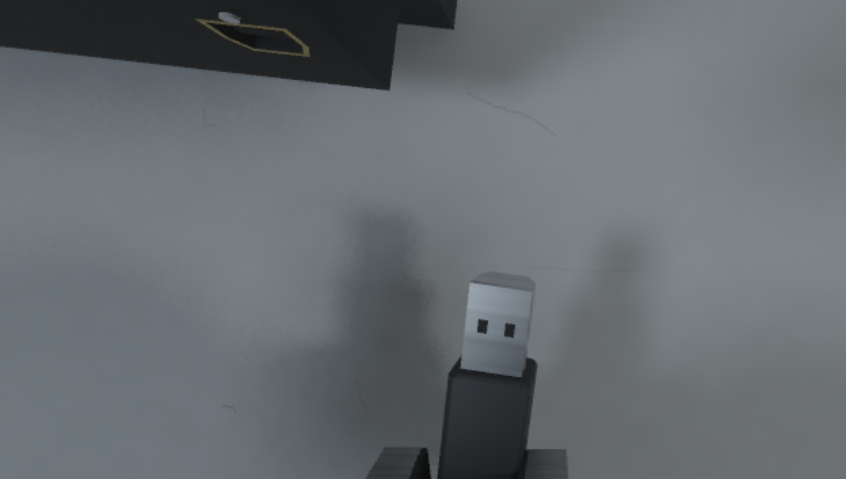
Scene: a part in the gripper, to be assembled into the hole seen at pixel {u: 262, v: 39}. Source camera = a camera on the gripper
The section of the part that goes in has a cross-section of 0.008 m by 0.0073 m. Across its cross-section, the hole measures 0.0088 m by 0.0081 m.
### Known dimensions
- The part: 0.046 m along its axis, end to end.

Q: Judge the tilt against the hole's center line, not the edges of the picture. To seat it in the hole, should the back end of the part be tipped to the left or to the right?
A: left
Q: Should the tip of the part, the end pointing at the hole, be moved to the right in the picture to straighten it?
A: Yes
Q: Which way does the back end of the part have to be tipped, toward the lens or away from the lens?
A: Toward the lens
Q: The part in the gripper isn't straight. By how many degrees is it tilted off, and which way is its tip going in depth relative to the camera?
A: 11°, tip toward the camera
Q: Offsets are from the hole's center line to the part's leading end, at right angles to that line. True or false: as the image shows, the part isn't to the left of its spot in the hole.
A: True
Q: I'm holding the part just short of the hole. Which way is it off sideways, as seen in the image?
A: Right.
